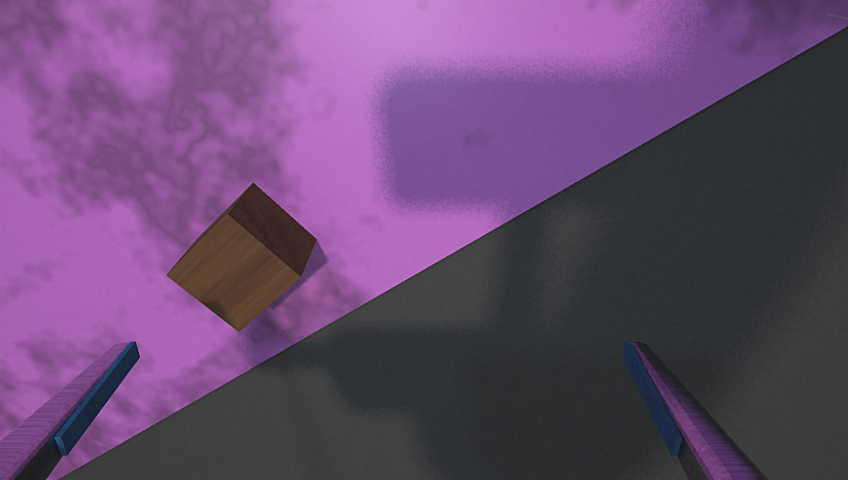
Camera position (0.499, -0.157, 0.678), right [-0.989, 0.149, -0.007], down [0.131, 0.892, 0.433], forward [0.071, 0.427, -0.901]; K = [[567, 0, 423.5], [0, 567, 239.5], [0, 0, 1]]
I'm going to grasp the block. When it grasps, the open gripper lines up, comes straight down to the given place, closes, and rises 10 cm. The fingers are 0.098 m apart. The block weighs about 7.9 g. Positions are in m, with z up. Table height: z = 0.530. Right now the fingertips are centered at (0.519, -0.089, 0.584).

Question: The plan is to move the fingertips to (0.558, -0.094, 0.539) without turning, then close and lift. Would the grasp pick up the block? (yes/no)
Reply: yes

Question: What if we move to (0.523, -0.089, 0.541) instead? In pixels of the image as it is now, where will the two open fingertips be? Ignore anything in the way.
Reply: (197, 255) and (559, 254)

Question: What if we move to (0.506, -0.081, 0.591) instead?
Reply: (201, 396) and (704, 396)

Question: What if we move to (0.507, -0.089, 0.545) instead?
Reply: (251, 253) and (624, 252)

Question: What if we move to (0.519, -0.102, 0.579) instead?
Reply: (127, 280) and (614, 279)
